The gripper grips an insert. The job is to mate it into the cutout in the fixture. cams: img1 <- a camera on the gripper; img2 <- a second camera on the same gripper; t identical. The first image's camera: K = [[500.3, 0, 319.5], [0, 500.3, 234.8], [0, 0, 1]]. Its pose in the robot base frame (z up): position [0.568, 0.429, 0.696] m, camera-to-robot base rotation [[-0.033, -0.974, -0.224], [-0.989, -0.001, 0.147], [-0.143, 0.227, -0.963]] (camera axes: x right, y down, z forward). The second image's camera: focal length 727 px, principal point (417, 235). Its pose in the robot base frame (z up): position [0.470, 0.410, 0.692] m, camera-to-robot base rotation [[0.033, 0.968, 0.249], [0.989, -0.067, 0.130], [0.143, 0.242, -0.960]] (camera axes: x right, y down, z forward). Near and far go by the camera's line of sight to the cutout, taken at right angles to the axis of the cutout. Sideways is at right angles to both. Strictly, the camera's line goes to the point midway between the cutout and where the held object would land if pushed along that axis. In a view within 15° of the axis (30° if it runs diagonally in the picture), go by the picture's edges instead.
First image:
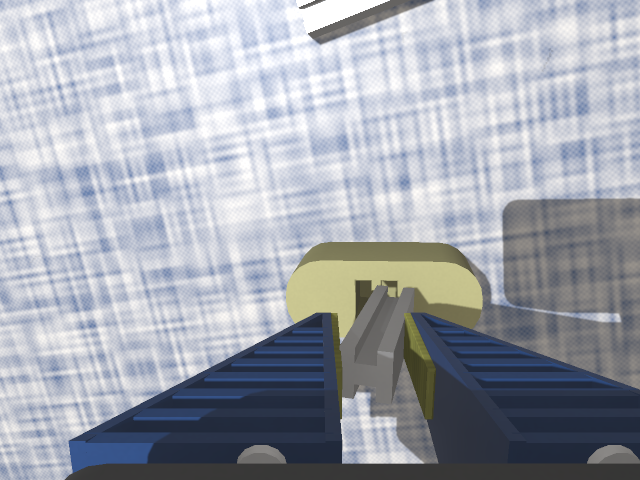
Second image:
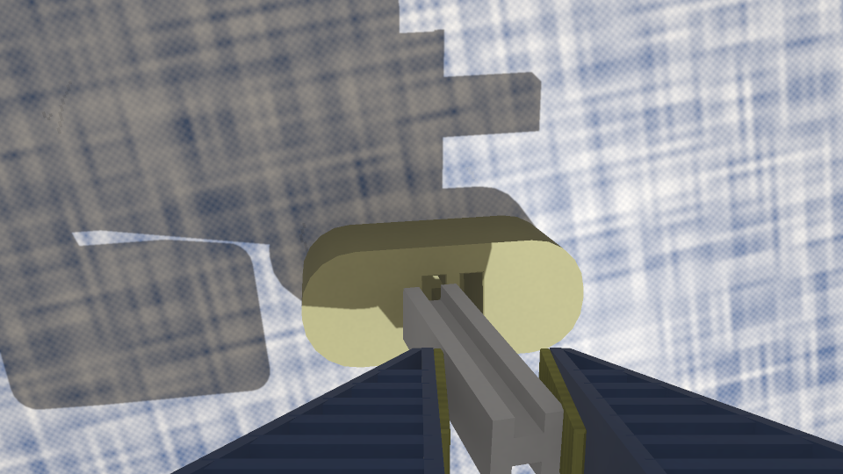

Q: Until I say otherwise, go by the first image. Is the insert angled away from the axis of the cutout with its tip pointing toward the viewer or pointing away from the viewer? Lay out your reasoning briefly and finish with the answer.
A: If it were straight, the insert would be seen about 21° from end-on
It's seen about 18° from end-on
Its back end leans 21 - 18 = 3° toward the viewer, so its tip points away from the viewer
So: away
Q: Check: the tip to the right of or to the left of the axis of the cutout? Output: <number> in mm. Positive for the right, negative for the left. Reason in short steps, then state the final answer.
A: Tip at (394, 304), cutout at (376, 300)
Gap along the axis ≈ 3.0 mm
Pushed straight in, it lands at (394, 300)
Its miss has a component of 18.6 px to the right
Scale that way ≈ 3.61 px/mm
Offset = 18.6 / 3.61 = 5.2 mm
So: 5.2
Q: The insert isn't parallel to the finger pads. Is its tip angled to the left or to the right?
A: right
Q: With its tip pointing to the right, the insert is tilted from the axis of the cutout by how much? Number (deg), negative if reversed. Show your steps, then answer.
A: Tip at (394, 304)
30 mm back along its center line: (378, 344)
If it were straight, that would be at (395, 354)
The difference has a component of 17.5 px to the left
At about 4.68 px/mm, that's 17.5 / 4.68 = 3.7 mm
Its back end leans asin(3.7 / 30) = 7° that way, so its tip points to the right
So: 7
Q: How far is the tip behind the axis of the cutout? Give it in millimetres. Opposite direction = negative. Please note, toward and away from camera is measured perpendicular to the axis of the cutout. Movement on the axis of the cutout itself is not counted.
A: -0.3
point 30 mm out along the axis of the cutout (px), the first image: (371, 348)
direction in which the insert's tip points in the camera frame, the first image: [0.26, -0.16, 0.95]
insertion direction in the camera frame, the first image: [0.14, -0.23, 0.96]
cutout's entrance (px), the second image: (453, 303)
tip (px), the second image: (429, 311)
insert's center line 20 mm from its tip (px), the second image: (464, 360)
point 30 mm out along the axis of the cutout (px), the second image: (491, 369)
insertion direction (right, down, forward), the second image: [-0.14, -0.24, 0.96]
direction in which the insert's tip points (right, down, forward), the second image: [-0.26, -0.30, 0.92]
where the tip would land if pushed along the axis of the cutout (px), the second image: (427, 305)
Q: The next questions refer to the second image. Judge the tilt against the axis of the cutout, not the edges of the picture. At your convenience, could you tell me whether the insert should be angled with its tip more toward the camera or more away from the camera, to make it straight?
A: Away
